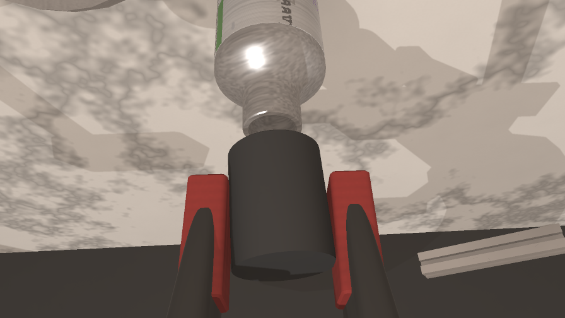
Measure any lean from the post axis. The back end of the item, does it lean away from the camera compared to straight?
Yes
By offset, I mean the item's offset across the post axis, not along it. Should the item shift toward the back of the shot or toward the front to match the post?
Toward the back
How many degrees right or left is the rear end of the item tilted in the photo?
3° right.
